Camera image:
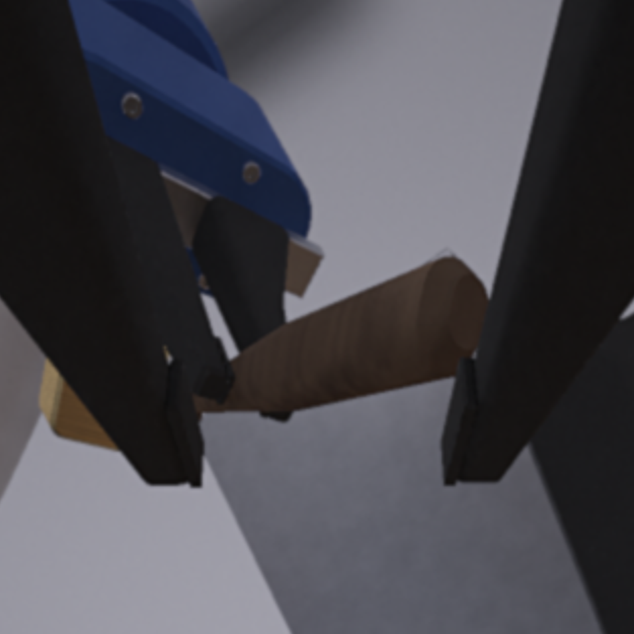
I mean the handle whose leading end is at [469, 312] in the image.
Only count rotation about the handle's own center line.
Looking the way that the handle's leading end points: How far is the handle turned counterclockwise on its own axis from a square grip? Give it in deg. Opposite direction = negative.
4

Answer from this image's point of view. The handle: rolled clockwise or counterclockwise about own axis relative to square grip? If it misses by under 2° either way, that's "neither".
Clockwise

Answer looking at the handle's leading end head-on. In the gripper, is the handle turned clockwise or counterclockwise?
Clockwise
